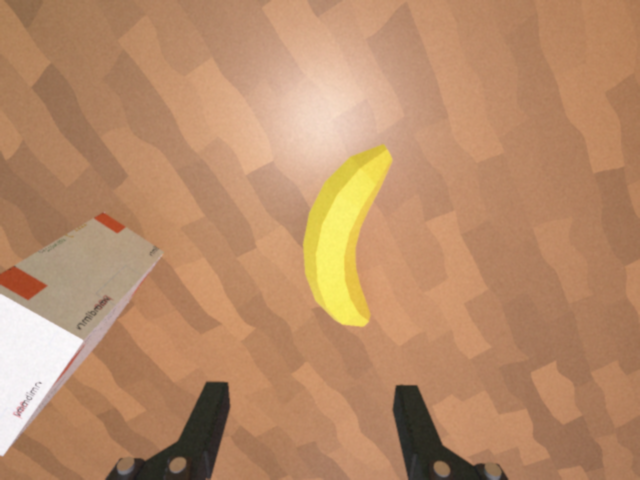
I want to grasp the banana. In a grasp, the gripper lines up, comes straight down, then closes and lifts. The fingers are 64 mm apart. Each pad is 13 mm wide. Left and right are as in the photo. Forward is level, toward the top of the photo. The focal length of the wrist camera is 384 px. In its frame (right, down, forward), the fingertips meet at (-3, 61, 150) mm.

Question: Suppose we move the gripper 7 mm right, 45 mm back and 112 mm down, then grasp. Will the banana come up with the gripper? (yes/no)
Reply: no
